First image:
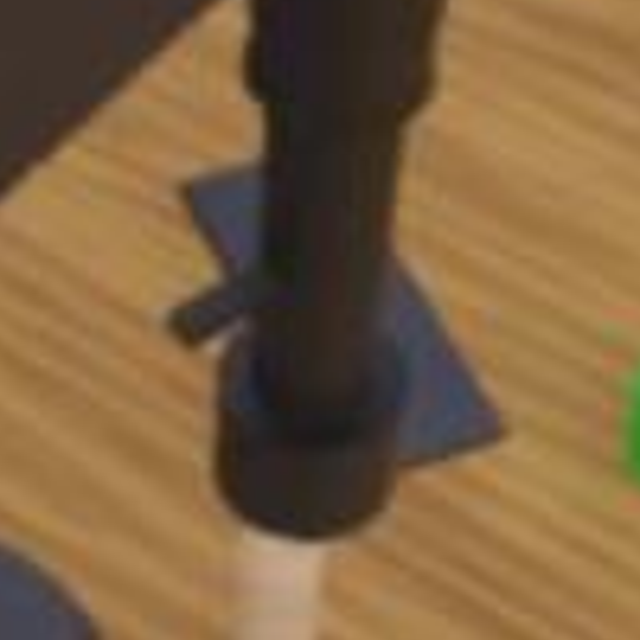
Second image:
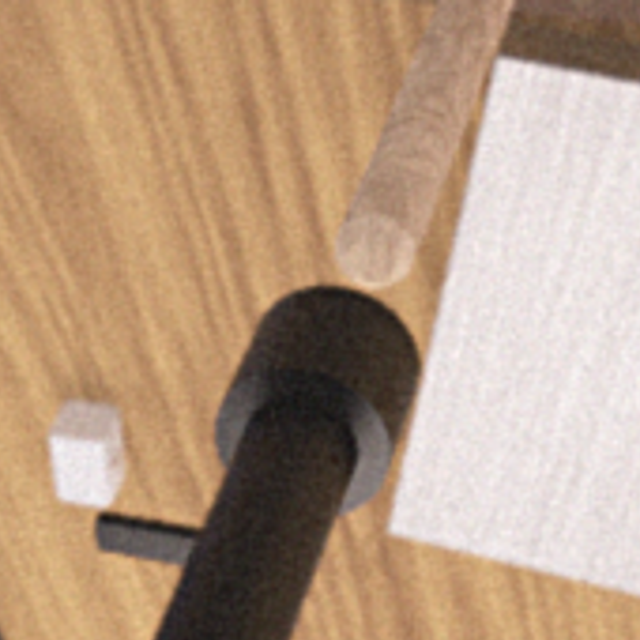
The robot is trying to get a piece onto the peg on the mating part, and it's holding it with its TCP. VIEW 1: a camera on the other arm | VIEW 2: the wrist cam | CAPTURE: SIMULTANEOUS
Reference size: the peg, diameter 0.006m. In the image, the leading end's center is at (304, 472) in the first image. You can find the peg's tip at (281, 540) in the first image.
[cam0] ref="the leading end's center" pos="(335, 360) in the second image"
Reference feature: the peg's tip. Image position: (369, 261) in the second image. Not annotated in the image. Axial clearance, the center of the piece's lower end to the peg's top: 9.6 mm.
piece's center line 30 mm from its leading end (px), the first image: (333, 139)
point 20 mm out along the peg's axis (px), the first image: (296, 350)
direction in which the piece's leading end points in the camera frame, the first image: [-0.01, 0.55, 0.84]
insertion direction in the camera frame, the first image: [-0.01, 0.55, 0.84]
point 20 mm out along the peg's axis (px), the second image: (299, 431)
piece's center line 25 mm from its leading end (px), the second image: (238, 599)
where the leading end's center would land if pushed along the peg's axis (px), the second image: (367, 283)
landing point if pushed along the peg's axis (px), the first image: (297, 557)
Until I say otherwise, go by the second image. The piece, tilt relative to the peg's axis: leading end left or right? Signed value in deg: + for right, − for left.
0
